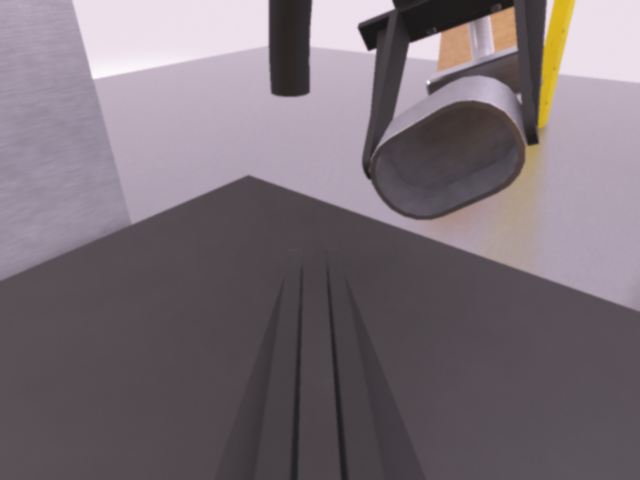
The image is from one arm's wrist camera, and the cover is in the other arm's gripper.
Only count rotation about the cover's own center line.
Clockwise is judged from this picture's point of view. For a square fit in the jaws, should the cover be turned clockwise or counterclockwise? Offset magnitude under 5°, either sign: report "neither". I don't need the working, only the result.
Clockwise
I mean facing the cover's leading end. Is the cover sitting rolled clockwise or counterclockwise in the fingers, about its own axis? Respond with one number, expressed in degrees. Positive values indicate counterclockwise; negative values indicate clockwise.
16
